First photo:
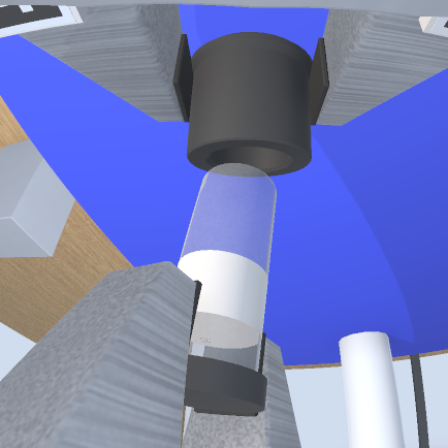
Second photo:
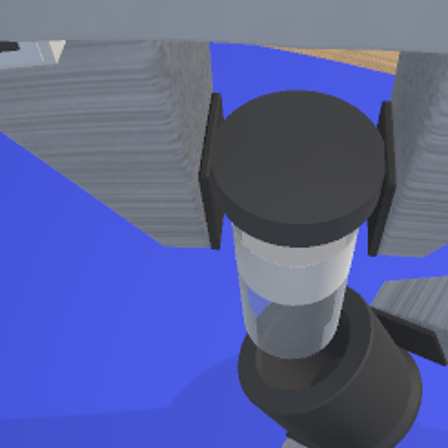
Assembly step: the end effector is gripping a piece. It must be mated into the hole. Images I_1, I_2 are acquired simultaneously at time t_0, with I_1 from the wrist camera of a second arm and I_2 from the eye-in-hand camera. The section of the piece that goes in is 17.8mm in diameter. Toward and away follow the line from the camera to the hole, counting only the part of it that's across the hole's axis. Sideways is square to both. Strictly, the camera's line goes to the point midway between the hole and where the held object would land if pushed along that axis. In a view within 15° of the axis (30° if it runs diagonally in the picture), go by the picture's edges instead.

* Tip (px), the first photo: (239, 188)
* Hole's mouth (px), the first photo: (249, 161)
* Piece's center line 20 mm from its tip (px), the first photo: (225, 259)
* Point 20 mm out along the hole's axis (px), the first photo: (247, 244)
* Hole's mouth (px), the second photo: (301, 343)
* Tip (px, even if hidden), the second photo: (291, 317)
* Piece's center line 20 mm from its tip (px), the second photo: (293, 265)
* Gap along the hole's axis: 6.7 mm
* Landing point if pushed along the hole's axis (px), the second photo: (307, 334)
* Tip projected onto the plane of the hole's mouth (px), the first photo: (240, 161)

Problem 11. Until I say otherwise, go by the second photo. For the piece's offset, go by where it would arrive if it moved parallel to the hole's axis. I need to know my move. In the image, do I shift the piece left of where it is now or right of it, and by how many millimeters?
Left of it, 2.0 mm

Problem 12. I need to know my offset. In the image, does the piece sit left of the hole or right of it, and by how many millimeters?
Right of it, 2.0 mm

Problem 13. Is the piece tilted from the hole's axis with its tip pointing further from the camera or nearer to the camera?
Further

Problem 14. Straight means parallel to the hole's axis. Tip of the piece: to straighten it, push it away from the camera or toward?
Toward

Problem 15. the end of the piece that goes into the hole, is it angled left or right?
left

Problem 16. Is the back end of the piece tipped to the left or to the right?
right

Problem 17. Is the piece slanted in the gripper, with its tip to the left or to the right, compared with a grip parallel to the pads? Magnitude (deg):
0 degrees

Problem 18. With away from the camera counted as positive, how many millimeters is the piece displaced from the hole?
0.8 mm
